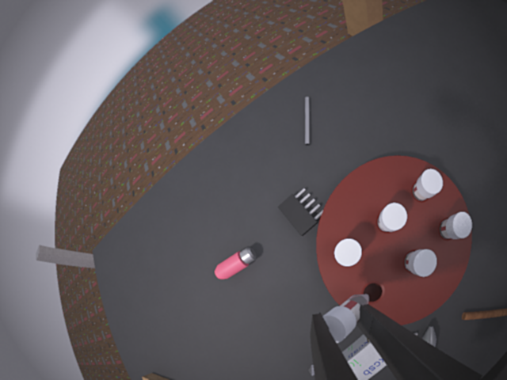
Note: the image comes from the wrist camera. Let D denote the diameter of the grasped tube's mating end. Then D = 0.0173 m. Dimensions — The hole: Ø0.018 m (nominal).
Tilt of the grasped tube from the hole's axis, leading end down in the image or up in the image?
up
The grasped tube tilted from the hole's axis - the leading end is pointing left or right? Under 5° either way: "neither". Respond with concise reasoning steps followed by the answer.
Leading end at (366, 296)
50 mm back along its center line: (333, 327)
If it were straight, that would be at (374, 314)
The difference has a component of 39.4 px left
At about 1.64 px/mm, that's 39.4 / 1.64 = 24.0 mm
Its back end leans asin(24.0 / 50) = 29° that way, so its leading end points right
=> right
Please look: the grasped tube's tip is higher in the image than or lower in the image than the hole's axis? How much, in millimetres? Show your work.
Leading end at (366, 296), hole at (373, 292)
Gap along the axis ≈ 19.6 mm
Pushed straight in, it lands at (363, 292)
Its miss has a component of 1.6 px up in the image
Scale that way ≈ 1.07 px/mm
Offset = 1.6 / 1.07 = 1.5 mm
=> higher, 1.5 mm
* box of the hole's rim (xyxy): [363, 282, 382, 302]
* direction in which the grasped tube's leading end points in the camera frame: [0.79, 0.02, 0.62]
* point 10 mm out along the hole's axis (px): (374, 294)
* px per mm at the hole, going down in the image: 1.1
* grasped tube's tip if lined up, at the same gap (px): (376, 297)
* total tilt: 31°
